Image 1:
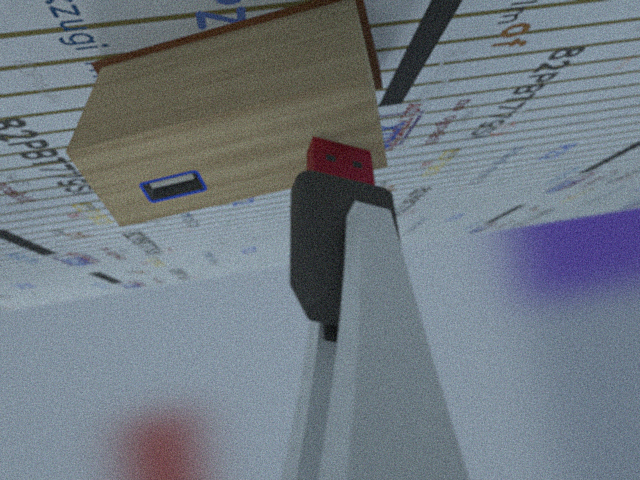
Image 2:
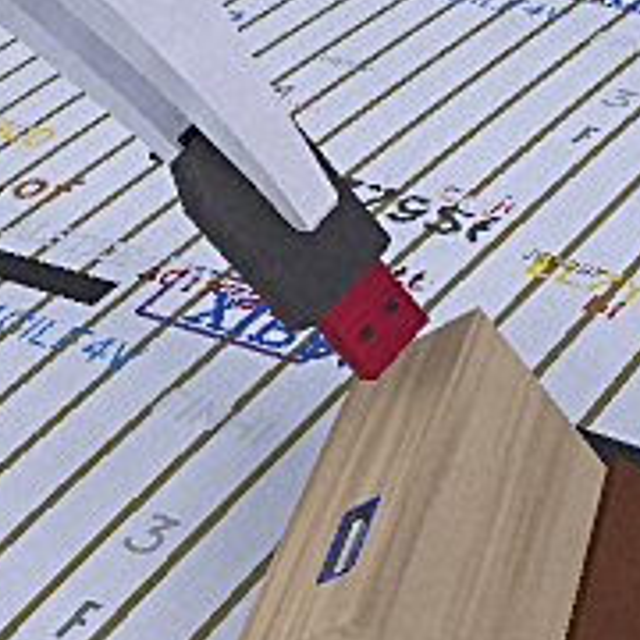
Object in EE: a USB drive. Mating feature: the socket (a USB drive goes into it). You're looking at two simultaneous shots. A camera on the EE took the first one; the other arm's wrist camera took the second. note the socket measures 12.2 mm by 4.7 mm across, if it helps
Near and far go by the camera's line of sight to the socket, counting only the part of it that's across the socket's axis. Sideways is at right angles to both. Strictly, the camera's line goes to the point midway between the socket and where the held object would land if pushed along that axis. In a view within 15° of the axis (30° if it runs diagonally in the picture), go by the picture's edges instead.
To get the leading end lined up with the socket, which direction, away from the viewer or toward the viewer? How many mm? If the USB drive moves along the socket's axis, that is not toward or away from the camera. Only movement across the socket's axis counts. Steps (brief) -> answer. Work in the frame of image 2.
Image 2: leading end at [395, 350], socket at [348, 539]
Image 1: leading end at [338, 151], socket at [173, 186]
Let g be the gap along the axis, d the offset away from image 2's camera, and s the offset to the right in image 2
s ≈ 20.3 mm
In image 2 it looks 14.8 mm out along the axis: 0.92 g + 0.4 d - 0.02 s = 14.8
In image 1 it looks -13.7 mm out along the axis: 0.68 g - 0.69 d + 0.24 s = -13.7
Solving: g = 3.4 mm, d = 30.2 mm
=> toward, 30.2 mm
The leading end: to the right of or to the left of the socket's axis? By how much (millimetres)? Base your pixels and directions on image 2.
right, 20.3 mm
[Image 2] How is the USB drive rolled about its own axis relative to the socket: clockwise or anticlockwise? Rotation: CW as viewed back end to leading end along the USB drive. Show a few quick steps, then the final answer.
Across its leading end, its midline runs from [367, 381] to [423, 319]
Matched to the socket, that would run from [384, 375] to [406, 325]
So it's rolled about 34° clockwise
=> clockwise
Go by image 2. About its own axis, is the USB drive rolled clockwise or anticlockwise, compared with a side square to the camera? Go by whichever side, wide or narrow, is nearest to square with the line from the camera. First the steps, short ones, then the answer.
Across its leading end, its midline runs from [367, 381] to [423, 319]
Square to the camera, that would run from [361, 378] to [430, 321]
So it's rolled about 22° anticlockwise
=> anticlockwise
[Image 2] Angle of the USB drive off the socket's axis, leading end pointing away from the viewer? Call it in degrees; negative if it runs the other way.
0
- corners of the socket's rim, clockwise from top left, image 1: [141, 184], [195, 172], [204, 188], [152, 200]
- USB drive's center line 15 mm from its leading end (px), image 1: [342, 204]
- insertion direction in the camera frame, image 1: [-0.03, -0.73, 0.68]
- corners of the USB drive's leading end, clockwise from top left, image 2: [415, 320], [432, 319], [375, 381], [359, 380]
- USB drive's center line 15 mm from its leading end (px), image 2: [327, 269]
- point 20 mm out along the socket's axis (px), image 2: [240, 423]
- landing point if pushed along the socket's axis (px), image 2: [411, 368]
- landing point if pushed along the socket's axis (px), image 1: [337, 140]
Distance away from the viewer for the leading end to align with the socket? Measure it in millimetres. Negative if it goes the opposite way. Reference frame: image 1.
16.0
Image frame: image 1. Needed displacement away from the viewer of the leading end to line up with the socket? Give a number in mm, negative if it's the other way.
16.0
